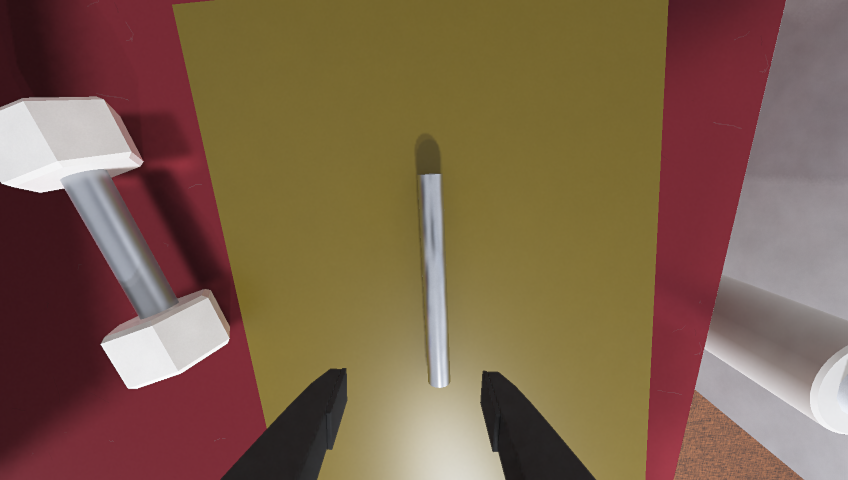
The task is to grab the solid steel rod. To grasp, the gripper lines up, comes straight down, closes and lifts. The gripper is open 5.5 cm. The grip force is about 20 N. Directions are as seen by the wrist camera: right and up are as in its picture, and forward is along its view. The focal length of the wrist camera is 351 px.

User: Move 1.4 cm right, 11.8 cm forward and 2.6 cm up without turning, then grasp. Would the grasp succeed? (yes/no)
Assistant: no

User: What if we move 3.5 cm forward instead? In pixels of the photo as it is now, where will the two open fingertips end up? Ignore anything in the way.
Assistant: (362, 356) and (470, 358)

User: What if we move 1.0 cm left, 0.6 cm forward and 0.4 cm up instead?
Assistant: (326, 369) and (455, 371)

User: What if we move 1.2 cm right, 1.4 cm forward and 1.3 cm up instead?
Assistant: (380, 342) and (502, 345)

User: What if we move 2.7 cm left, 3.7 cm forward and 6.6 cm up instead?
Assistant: (310, 225) and (417, 228)
